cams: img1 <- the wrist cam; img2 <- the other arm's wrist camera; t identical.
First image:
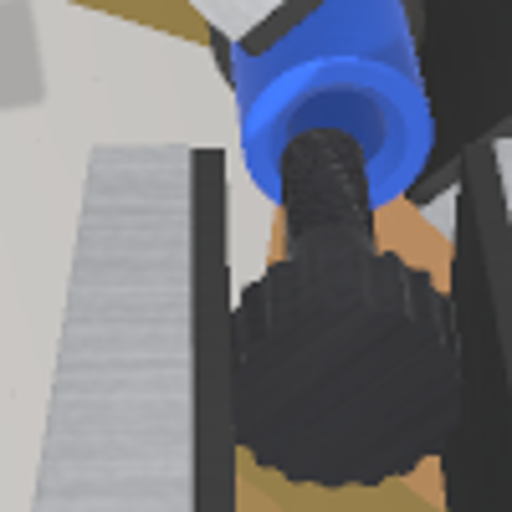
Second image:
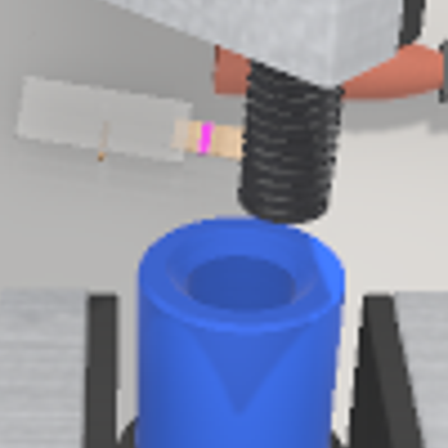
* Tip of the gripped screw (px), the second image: (283,203)
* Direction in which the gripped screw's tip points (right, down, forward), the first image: [-0.02, -0.65, 0.76]
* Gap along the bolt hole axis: 5 mm
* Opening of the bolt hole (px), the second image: (241,268)
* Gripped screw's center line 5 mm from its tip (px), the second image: (290,131)
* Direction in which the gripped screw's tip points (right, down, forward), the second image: [-0.03, 0.78, 0.62]
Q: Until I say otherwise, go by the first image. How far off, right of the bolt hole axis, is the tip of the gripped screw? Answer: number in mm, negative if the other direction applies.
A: -1
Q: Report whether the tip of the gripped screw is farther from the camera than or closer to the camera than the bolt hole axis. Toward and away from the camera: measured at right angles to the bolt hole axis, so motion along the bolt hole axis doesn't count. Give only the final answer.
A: Closer
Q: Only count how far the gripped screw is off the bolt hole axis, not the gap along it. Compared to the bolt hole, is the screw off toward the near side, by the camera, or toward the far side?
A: Toward the near side, 2 mm.
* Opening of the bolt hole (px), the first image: (337,143)
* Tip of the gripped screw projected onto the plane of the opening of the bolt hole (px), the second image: (278,268)
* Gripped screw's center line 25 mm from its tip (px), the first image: (345,398)
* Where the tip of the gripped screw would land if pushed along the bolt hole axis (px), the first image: (315,122)
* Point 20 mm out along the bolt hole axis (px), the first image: (369,316)
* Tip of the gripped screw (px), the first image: (322,161)
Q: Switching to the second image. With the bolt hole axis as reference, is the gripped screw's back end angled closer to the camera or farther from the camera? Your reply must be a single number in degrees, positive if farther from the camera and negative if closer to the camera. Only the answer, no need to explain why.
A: 2
